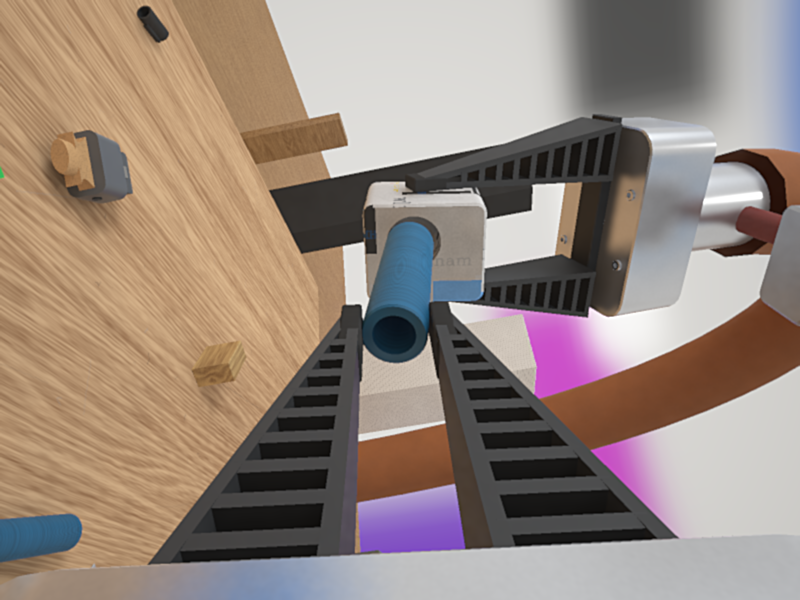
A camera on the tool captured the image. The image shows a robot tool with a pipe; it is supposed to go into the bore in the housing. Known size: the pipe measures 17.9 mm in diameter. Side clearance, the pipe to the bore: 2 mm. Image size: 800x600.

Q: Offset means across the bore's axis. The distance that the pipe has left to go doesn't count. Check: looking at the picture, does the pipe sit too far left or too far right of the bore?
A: Too far left
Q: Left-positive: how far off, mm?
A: 2 mm
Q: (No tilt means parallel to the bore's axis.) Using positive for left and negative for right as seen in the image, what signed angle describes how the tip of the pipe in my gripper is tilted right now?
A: -3.4°
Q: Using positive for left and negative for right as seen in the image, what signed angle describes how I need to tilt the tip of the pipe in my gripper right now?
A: 3.4°
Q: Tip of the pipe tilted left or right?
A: Right
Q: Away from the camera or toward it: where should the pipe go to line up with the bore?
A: Away from it
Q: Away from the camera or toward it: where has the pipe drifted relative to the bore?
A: Toward it
